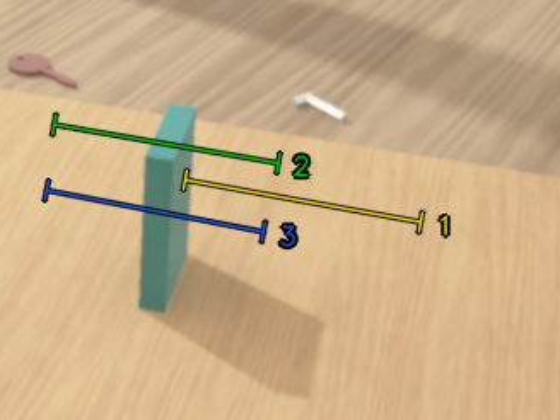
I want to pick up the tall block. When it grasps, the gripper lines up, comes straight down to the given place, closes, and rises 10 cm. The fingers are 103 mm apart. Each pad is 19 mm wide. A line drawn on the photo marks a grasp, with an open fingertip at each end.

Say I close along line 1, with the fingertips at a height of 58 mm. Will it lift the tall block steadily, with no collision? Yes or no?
No
